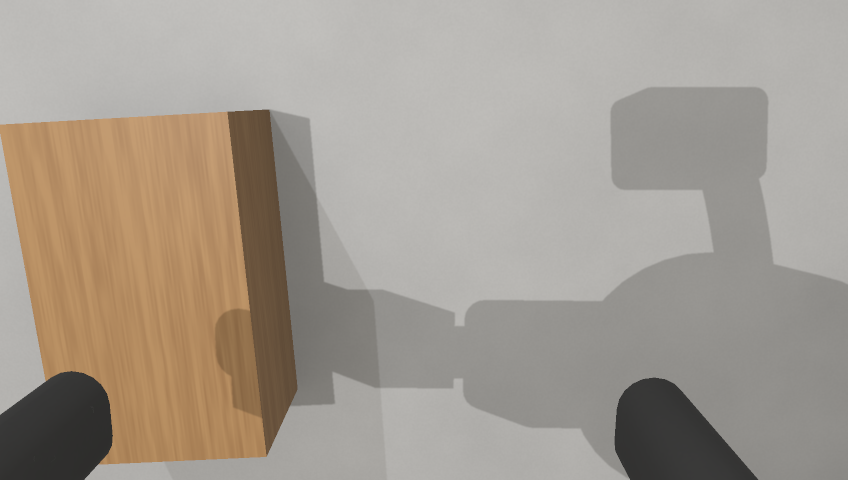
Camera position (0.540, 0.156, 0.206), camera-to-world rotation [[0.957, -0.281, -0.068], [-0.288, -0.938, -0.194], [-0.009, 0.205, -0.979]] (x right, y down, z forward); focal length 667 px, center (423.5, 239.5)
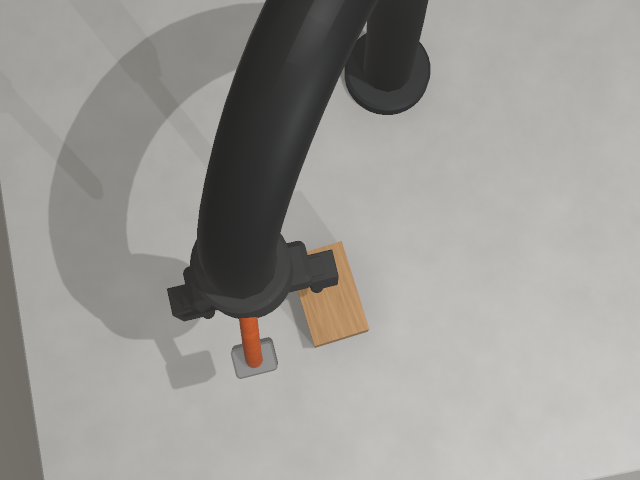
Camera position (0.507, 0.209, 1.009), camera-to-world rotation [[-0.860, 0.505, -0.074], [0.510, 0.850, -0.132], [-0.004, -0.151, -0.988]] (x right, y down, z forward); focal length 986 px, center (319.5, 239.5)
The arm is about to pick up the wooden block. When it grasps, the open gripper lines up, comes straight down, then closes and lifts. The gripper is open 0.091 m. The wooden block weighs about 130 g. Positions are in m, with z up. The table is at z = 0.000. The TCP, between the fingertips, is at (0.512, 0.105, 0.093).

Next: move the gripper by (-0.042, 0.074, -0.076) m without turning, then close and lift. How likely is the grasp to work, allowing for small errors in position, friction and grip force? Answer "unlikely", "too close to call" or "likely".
too close to call
